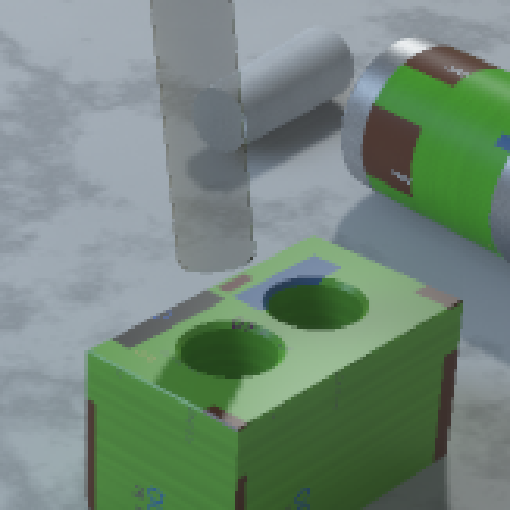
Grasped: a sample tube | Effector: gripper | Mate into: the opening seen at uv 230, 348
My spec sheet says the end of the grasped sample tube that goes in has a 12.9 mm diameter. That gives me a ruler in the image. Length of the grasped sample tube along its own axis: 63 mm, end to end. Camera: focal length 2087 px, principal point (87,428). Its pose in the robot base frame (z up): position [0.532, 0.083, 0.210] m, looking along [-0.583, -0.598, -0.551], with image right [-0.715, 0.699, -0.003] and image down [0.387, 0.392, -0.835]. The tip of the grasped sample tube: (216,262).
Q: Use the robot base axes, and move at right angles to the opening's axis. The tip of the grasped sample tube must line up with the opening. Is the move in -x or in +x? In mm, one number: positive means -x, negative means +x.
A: -3.9

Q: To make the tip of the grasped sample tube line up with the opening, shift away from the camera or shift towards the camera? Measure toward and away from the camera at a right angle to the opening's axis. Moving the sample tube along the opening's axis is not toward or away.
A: Towards

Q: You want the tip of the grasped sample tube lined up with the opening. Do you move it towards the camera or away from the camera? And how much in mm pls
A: Towards, 7.6 mm

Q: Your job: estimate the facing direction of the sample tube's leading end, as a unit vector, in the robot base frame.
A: [0.07, 0.24, -0.97]

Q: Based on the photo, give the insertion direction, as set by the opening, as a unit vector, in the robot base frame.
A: [0.00, 0.00, -1.00]

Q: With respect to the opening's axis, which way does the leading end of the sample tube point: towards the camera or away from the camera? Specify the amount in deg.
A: Towards, 12°

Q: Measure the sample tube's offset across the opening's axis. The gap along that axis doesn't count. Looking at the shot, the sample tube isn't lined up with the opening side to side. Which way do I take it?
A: Right

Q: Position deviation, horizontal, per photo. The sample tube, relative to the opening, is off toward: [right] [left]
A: Left

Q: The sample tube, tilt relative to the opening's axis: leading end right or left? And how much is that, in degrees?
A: Right, 7°

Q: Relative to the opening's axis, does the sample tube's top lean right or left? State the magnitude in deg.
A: Left, 7°

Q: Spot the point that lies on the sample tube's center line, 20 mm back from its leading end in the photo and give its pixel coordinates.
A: (205,143)

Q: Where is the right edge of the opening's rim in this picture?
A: (280,350)

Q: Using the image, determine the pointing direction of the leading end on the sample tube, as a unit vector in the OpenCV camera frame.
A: [0.12, 0.93, 0.35]

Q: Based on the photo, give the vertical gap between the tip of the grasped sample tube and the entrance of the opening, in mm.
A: 11.9 mm

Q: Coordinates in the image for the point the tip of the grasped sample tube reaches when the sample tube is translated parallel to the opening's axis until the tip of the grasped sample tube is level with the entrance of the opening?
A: (214,324)

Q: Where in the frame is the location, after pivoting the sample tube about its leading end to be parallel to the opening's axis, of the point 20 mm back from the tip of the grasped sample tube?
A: (220,152)
